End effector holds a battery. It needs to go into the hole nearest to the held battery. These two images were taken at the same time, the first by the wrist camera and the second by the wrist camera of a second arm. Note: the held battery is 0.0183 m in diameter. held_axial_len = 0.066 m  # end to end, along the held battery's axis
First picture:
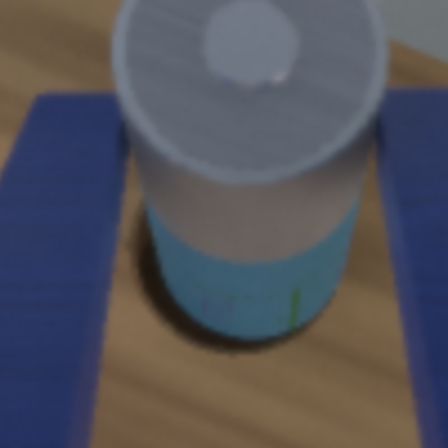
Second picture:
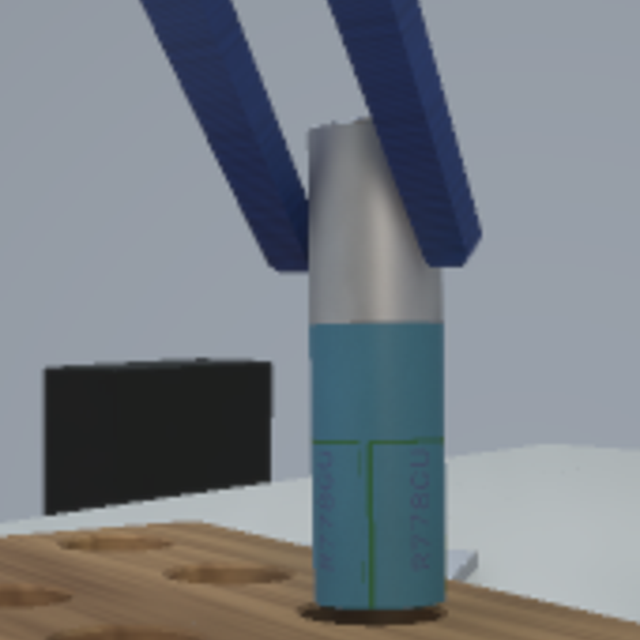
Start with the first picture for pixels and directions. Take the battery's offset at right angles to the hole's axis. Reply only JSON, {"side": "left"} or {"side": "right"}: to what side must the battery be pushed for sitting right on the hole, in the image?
{"side": "left"}
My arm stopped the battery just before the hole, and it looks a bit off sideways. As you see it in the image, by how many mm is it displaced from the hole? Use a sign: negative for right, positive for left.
-1.5 mm
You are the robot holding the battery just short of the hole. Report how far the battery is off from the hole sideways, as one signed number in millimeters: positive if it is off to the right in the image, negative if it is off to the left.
+1.5 mm
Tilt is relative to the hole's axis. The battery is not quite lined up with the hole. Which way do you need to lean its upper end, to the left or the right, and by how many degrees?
To the right, 2.8°
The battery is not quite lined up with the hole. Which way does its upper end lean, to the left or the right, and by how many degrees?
To the left, 2.8°
